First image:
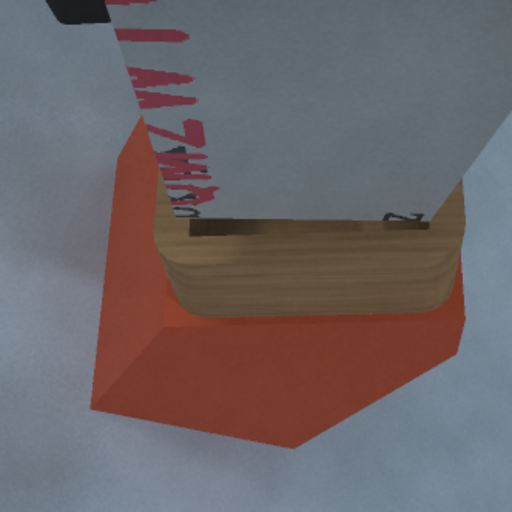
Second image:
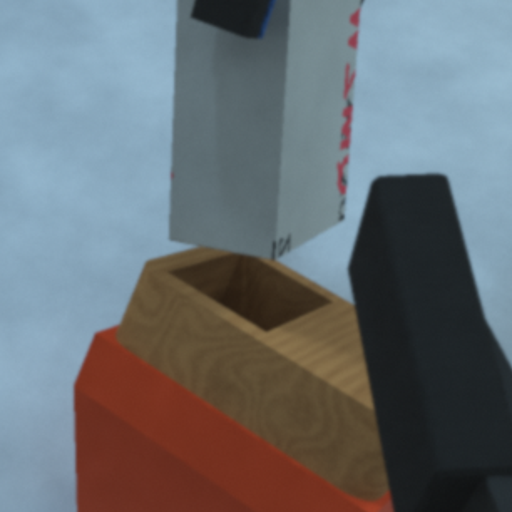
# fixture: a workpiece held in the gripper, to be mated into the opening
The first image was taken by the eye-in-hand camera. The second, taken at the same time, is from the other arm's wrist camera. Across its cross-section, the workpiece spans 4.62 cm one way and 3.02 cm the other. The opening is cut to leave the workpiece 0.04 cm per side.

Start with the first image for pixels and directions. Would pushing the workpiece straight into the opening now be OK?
Not yet. Tilt the workpiece's rear end 5° to the left and 19° further from the camera, pivoting on its tip. Move the workpiece 0.005 m further from the camera. Then guide it straight in.
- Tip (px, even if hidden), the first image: (303,138)
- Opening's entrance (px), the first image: (308,167)
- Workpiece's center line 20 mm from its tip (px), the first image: (310,91)
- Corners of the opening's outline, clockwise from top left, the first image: (197,111), (422,101), (429,229), (188,236)
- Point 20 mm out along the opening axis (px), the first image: (302,96)
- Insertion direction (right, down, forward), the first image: [0.07, 0.37, 0.93]
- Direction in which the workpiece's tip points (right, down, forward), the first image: [-0.04, 0.05, 1.00]
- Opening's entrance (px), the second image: (253,287)
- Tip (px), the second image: (259,230)
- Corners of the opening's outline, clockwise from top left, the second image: (166,271), (243,249), (333,302), (266,332)
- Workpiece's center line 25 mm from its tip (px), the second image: (264,139)
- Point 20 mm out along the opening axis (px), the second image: (283,223)
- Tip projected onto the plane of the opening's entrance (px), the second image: (238,278)
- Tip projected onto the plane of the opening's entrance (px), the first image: (308,188)
